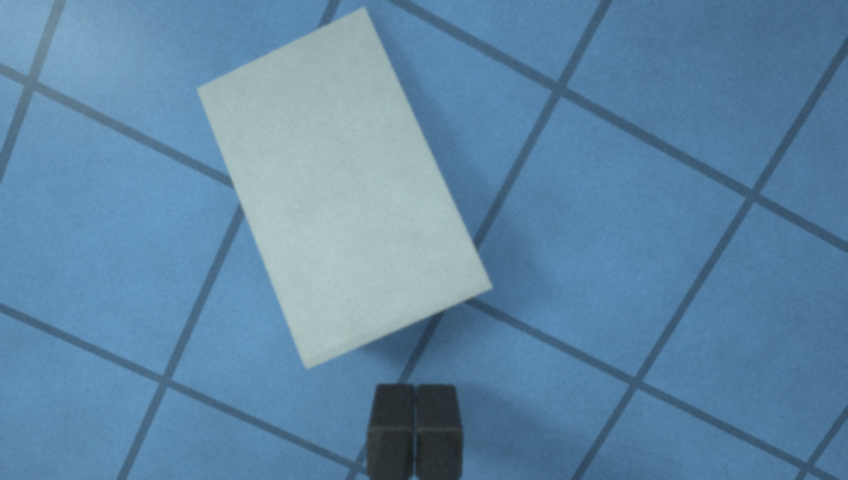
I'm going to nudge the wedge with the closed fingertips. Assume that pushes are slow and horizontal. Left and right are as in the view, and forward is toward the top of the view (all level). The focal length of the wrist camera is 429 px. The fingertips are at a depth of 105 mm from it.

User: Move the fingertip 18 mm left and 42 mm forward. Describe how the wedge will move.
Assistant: It slides, and turns clockwise by about 25° (seen from above).

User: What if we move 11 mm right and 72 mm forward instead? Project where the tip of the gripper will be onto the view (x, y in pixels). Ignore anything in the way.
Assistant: (463, 101)

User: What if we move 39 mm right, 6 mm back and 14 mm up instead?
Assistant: (597, 467)

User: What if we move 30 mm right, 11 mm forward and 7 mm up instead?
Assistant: (547, 377)

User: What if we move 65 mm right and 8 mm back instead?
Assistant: (673, 432)
